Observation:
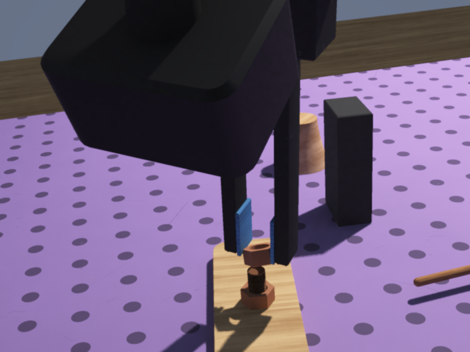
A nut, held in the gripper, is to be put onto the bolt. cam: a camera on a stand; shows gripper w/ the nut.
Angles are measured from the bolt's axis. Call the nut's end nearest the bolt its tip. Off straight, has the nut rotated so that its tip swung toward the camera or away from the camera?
Toward the camera
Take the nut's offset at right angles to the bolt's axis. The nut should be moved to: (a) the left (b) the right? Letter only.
a
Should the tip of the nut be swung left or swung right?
It should be swung left.
